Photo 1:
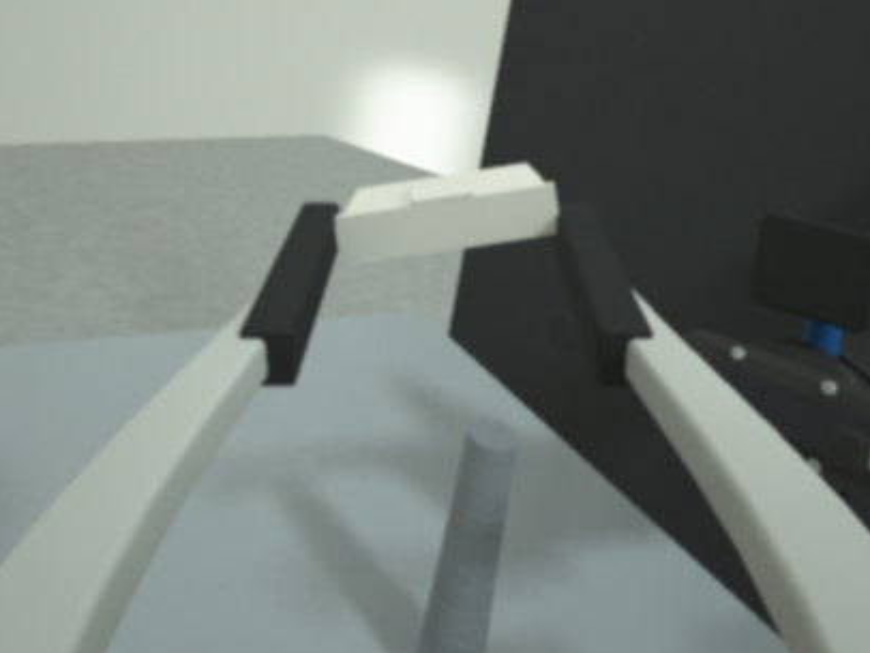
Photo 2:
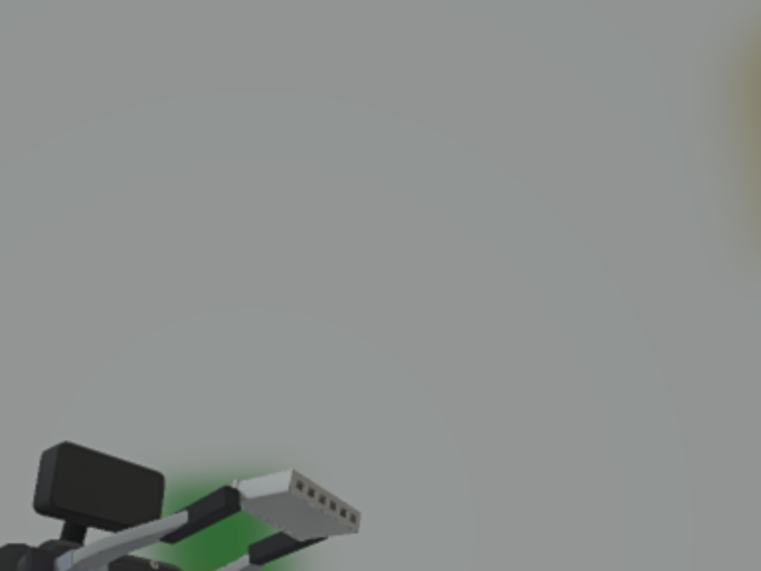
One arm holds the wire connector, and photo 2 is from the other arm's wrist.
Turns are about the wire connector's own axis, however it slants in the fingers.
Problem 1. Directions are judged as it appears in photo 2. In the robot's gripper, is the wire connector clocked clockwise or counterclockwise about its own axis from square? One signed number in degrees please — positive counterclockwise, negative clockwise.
-9
